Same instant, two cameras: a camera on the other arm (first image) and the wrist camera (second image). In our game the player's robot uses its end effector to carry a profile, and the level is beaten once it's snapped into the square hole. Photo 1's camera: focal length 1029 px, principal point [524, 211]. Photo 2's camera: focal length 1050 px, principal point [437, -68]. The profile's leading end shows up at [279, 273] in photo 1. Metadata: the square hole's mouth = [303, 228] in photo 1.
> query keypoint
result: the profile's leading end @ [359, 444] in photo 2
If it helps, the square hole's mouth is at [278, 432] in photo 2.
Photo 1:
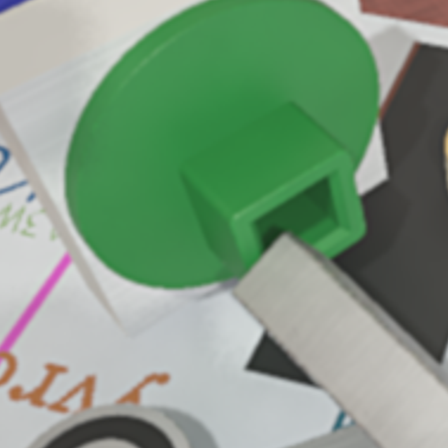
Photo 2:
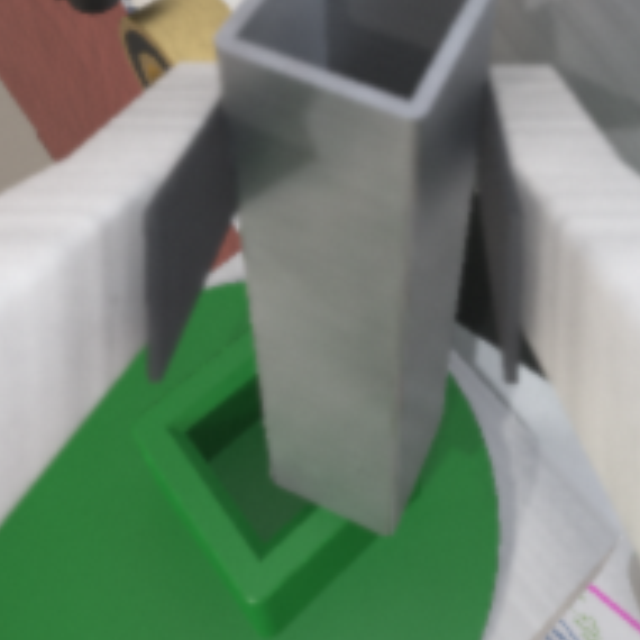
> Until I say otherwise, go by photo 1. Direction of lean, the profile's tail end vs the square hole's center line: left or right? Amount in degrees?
1° right
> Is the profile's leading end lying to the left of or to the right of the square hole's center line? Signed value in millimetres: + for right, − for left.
-11.9
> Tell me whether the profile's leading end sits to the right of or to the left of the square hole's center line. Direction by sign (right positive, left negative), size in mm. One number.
-11.9
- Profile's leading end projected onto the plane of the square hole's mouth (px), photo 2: [359, 448]
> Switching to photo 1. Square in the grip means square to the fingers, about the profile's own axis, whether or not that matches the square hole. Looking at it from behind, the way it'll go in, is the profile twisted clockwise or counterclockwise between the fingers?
clockwise
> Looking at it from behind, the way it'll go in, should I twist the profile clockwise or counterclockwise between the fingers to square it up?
counterclockwise
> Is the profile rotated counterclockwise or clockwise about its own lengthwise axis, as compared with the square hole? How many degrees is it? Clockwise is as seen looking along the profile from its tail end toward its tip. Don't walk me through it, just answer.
25° counterclockwise
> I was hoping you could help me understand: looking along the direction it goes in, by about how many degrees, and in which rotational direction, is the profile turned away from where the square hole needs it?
25° counterclockwise
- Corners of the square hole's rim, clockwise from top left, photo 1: [258, 223], [332, 177], [344, 232], [275, 277]
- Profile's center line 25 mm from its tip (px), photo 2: [359, 368]
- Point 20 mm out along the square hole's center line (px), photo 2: [268, 382]
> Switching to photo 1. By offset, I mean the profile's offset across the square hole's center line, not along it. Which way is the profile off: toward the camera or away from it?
Away from the camera, 4.5 mm.
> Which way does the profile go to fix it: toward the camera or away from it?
Toward the camera, 4.5 mm.
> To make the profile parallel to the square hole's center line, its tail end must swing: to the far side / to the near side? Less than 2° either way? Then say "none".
Near side
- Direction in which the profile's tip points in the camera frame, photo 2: [-0.05, 0.74, 0.67]
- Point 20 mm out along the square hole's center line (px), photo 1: [353, 276]
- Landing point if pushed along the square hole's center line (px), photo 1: [275, 269]
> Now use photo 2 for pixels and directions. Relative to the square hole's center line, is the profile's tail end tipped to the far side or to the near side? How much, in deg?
3° to the far side
